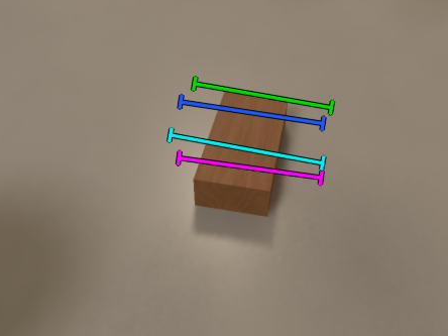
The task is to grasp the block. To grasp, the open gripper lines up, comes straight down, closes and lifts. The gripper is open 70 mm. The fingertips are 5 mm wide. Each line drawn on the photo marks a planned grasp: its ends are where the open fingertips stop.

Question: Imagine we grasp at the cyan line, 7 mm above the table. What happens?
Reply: It's held firmly, and lifts cleanly.
